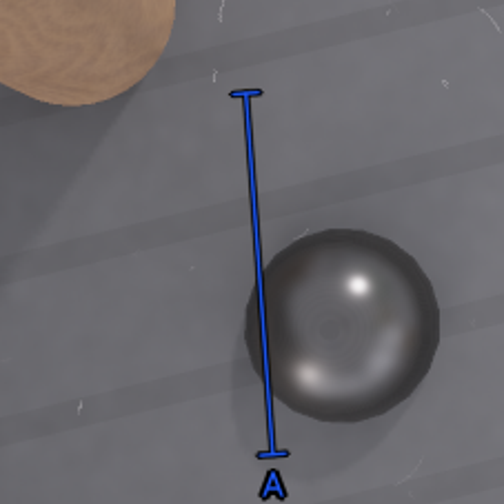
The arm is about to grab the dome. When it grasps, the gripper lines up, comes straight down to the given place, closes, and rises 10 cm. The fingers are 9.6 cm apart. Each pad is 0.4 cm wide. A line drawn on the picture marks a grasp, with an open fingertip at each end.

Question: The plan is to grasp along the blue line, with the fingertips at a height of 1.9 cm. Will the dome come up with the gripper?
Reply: No
